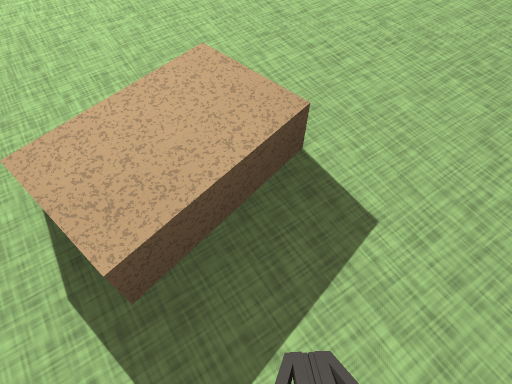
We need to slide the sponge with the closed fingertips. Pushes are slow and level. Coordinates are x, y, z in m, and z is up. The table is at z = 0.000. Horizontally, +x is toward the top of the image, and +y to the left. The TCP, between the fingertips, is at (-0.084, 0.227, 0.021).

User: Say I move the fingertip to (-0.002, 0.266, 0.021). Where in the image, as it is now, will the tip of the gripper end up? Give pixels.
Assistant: (196, 138)

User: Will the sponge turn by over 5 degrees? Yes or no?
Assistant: Yes

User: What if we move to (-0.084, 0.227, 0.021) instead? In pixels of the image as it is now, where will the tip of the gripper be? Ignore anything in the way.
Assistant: (307, 358)

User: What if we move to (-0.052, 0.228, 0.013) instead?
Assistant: (294, 259)
